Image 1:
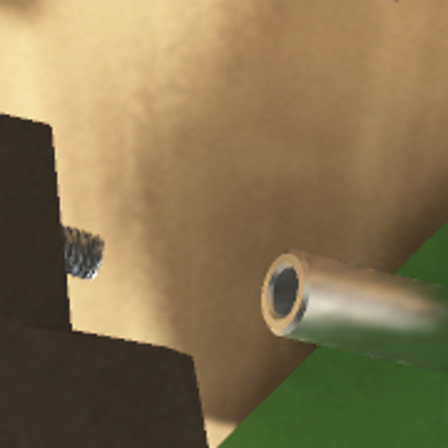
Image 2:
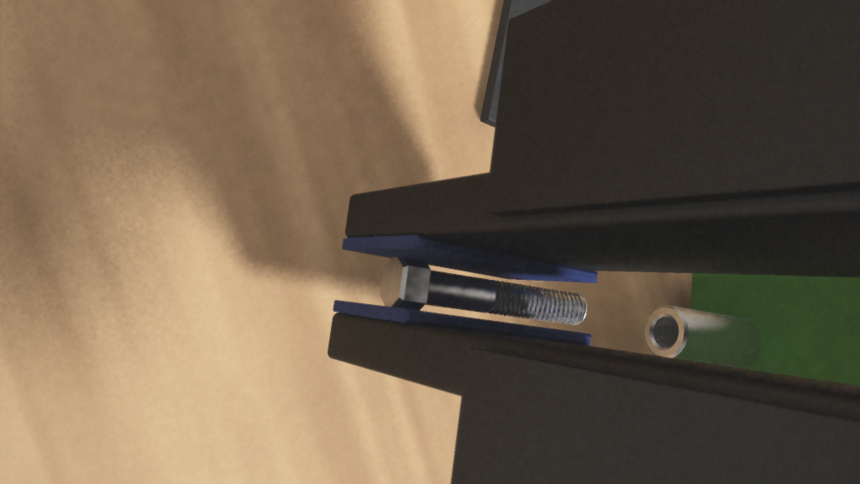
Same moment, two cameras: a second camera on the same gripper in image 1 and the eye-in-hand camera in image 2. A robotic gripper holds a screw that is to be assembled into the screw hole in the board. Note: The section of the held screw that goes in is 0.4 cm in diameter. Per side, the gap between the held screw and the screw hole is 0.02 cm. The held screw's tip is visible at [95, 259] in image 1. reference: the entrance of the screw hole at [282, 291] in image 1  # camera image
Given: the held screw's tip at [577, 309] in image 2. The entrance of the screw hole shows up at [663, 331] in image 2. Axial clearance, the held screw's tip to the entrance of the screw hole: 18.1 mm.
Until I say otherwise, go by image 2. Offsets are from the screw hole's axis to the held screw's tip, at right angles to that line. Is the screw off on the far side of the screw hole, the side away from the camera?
No
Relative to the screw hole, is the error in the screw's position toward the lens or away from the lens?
Toward the lens
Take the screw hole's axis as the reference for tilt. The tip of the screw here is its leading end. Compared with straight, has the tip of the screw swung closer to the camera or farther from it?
closer
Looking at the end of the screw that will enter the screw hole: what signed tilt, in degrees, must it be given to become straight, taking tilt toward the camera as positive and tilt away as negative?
-5.1°
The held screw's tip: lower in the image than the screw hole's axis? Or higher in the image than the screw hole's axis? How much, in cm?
higher, 0.12 cm
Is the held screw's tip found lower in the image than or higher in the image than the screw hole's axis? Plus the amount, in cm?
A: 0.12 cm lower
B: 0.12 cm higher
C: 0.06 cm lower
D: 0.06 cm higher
B
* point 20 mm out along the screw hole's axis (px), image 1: [67, 240]
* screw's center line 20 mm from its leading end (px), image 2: [431, 287]
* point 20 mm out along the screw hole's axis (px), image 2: [553, 315]
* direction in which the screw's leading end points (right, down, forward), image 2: [0.89, 0.16, 0.42]
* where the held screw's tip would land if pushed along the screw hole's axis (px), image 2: [677, 325]
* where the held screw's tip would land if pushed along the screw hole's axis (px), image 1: [292, 305]
